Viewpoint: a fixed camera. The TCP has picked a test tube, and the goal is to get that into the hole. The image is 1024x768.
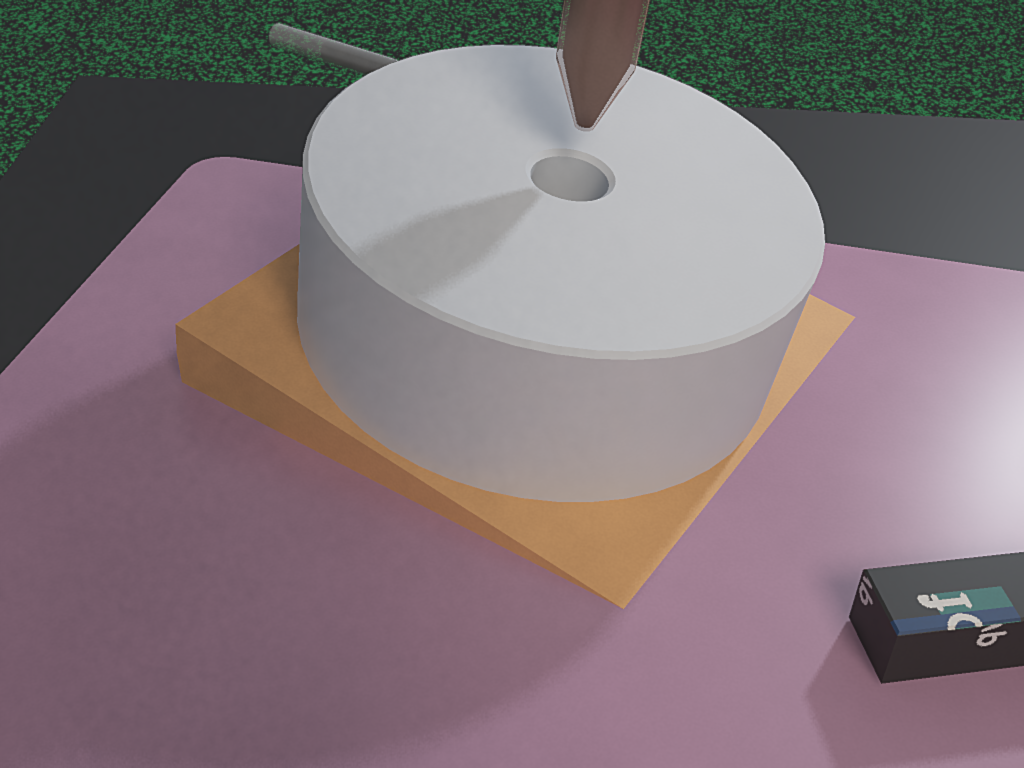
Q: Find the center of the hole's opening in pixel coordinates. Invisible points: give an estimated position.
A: [570, 174]
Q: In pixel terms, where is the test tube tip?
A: [584, 126]
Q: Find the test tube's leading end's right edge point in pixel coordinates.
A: [593, 128]
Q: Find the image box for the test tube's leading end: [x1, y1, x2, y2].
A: [574, 121, 593, 131]
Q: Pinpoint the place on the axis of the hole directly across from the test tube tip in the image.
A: [579, 134]
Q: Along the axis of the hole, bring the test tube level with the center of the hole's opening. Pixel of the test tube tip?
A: [575, 166]
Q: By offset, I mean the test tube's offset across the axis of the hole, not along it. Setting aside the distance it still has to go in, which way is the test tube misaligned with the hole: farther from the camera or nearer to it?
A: Farther
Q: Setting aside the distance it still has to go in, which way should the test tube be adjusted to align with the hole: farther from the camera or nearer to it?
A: Nearer
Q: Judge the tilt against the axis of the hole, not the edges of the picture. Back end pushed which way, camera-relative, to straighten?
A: Toward the camera.
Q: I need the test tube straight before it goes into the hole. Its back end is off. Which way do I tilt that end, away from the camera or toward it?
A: Toward the camera.
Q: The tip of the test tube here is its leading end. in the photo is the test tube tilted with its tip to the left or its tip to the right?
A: right
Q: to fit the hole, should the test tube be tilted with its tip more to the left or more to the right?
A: left
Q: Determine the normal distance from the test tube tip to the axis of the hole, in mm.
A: 4 mm
